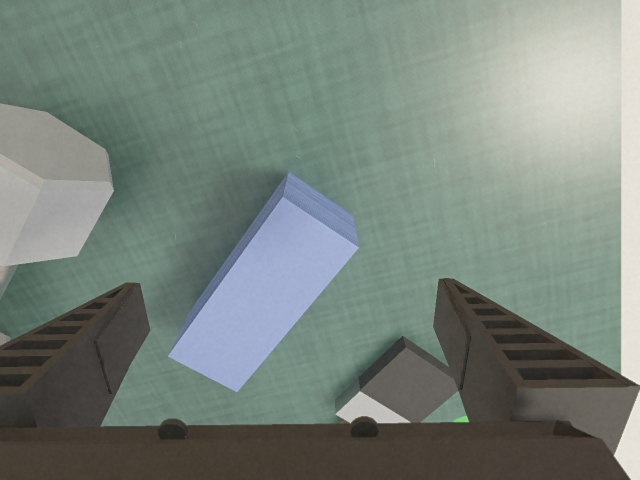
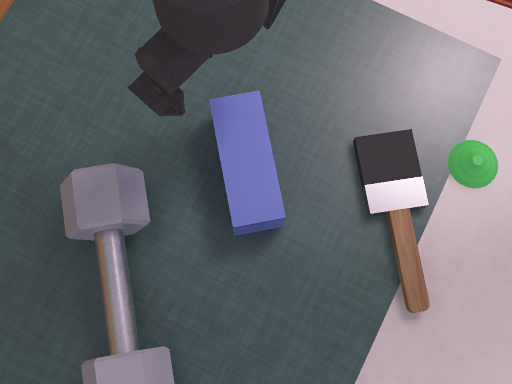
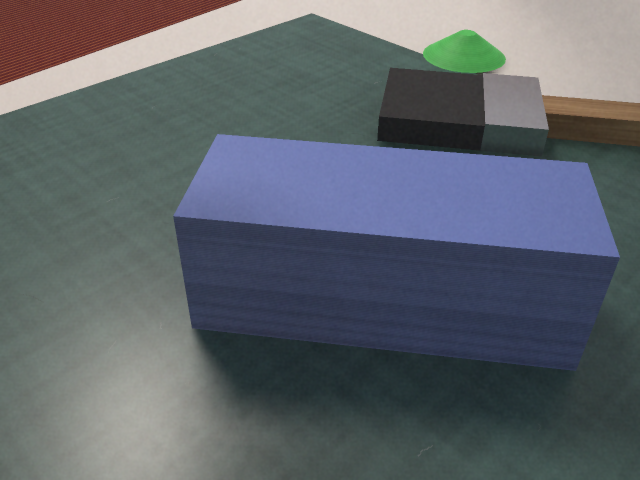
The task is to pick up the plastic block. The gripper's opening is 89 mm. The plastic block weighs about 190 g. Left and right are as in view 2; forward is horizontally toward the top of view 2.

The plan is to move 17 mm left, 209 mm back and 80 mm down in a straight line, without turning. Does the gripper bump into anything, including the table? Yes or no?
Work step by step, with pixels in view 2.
Path of the gripper's tip: (218, 62) to (198, 350)
Height above the table: 118 mm to 38 mm
After 191 mm, a finger hits the dumbbell at (151, 352).
Answer: Yes
